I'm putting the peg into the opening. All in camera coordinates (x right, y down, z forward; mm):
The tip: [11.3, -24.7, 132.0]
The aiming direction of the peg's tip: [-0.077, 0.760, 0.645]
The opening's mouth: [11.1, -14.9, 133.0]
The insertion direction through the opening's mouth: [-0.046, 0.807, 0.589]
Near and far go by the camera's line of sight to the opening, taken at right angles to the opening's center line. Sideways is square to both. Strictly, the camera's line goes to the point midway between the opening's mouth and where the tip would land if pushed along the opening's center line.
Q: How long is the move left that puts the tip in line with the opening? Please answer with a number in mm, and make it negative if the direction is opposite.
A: -0.8

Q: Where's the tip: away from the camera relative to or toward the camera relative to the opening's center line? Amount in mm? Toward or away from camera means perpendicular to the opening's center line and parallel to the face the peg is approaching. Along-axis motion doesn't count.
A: away, 4.9 mm

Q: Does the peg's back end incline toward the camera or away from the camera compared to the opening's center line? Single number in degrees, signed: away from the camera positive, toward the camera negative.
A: -4

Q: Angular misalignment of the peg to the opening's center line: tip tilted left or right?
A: left
